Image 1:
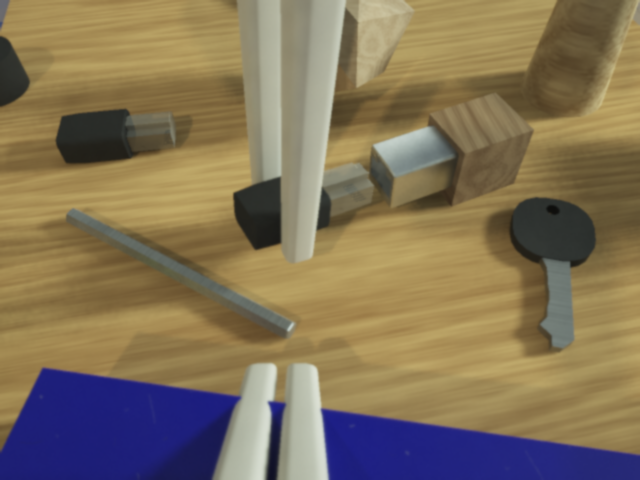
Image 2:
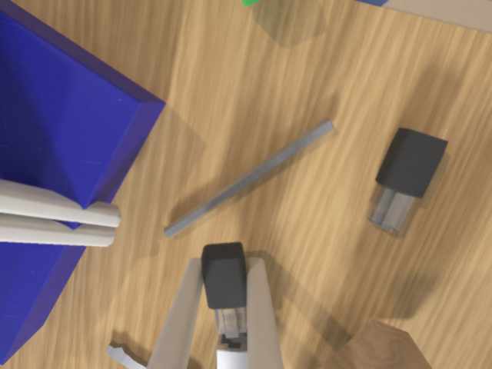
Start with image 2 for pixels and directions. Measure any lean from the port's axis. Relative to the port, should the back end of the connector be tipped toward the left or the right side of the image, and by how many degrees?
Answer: Toward the right side, 6 degrees
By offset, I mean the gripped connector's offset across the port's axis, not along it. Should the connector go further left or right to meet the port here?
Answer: right
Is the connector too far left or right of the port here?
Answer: left
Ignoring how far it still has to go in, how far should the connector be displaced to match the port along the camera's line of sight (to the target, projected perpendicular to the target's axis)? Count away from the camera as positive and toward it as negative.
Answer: +1.6 mm
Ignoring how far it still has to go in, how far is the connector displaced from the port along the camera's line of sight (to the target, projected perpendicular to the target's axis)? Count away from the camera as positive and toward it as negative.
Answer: -1.6 mm
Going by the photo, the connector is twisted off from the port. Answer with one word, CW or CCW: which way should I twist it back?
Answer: CW
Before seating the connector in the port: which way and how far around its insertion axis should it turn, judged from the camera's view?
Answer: clockwise 4°
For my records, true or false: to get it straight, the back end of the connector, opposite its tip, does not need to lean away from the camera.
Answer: False
